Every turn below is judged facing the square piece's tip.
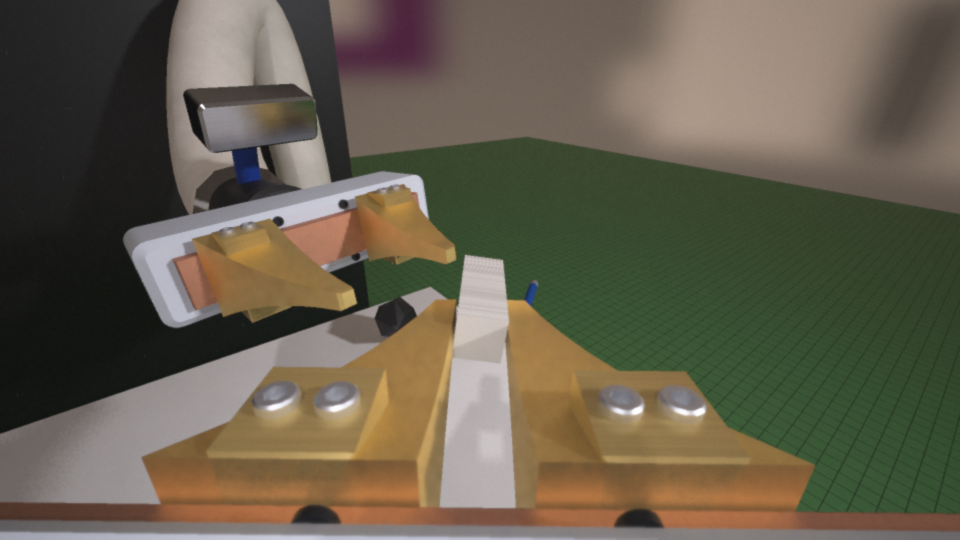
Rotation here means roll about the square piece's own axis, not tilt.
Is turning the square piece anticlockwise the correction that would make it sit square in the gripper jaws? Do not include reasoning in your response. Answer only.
no
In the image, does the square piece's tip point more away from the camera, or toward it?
away
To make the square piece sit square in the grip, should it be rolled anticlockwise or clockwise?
clockwise
